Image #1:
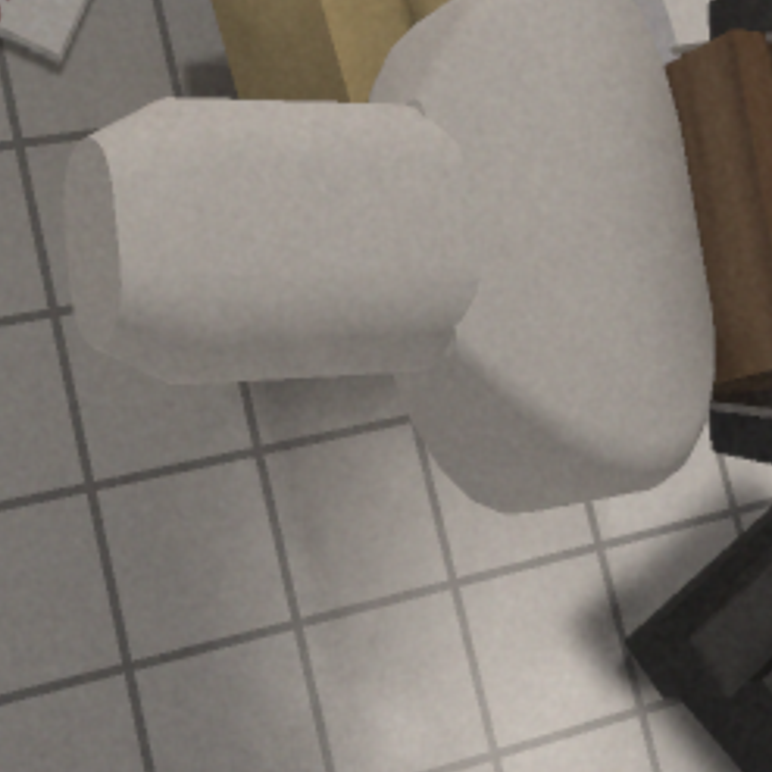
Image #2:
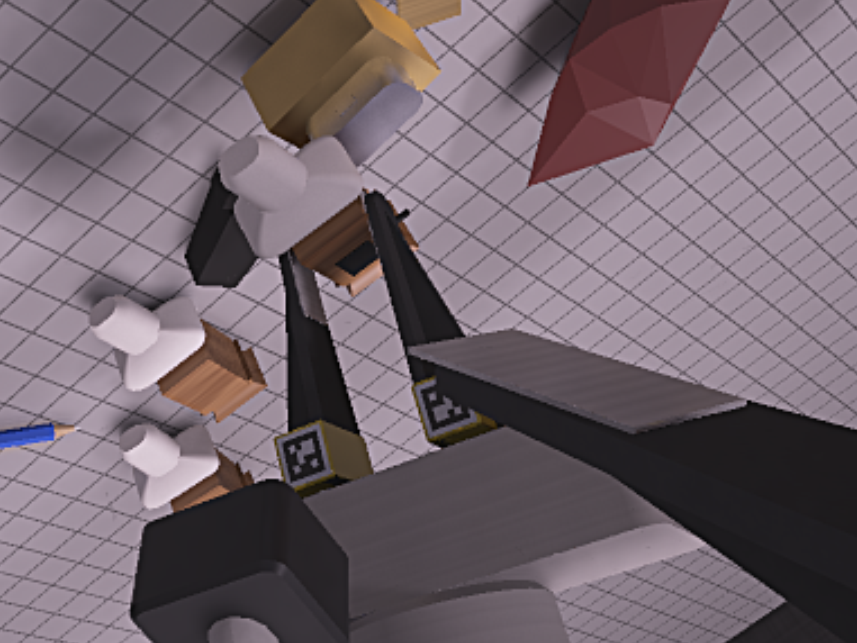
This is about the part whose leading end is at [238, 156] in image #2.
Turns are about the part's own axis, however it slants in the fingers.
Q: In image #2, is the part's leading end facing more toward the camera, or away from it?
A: toward
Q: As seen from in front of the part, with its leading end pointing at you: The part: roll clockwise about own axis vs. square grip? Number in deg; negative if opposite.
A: -14
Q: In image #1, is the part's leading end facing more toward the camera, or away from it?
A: toward
